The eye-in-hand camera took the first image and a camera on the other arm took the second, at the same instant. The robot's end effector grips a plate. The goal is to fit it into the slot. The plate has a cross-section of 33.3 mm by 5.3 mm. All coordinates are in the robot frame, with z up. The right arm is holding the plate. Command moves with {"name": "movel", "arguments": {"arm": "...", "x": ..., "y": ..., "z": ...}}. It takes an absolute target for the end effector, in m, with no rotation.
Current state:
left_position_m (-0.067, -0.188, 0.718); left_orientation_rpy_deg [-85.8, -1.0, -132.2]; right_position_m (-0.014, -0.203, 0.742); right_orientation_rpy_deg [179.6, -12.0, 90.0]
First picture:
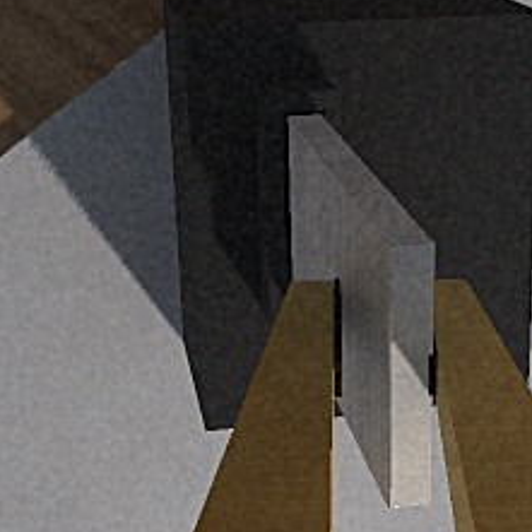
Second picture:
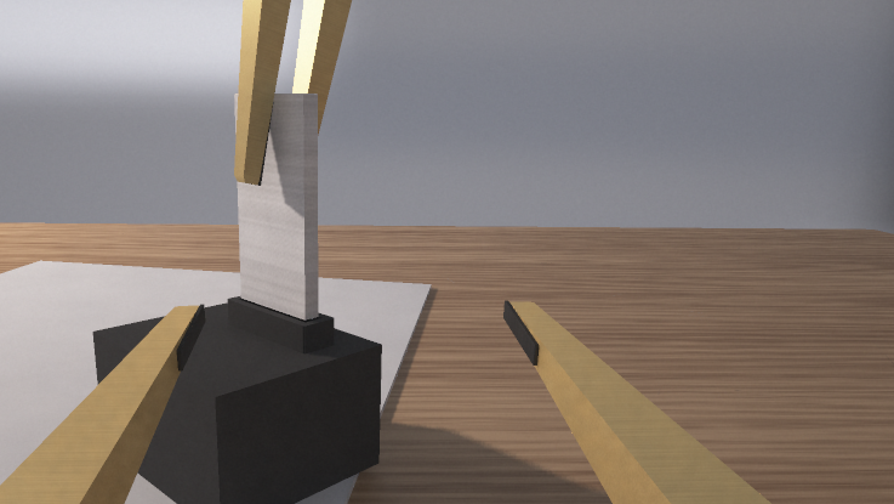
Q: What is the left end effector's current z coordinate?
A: 0.718 m
